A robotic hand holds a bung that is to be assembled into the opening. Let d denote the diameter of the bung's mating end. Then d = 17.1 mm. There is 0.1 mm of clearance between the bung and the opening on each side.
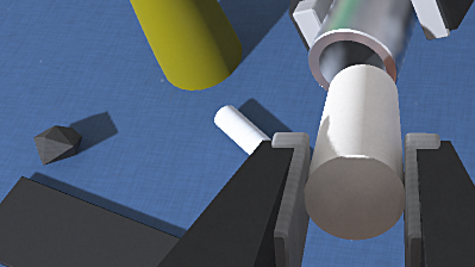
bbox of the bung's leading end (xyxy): [328, 64, 397, 126]
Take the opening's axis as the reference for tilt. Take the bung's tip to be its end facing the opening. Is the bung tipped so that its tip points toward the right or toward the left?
Its tip points toward the left.
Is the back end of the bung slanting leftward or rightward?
It slants rightward.
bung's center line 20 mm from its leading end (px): (359, 140)
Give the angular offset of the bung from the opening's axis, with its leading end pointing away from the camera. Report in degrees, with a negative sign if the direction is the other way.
18
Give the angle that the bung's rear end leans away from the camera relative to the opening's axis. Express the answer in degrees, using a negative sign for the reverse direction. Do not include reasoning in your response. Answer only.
-18
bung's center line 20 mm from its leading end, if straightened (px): (340, 158)
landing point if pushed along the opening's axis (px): (376, 60)
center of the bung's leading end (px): (363, 96)
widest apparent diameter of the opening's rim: 70 px
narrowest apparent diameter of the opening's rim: 52 px
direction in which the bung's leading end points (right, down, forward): [0.00, -0.42, 0.91]
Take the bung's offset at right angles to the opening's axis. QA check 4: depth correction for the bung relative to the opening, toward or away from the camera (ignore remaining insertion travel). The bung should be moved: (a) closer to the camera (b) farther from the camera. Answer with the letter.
b
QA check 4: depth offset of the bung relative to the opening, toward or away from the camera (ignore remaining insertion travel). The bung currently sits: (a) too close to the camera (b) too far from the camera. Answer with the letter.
a
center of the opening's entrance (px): (352, 68)
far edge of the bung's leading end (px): (353, 125)
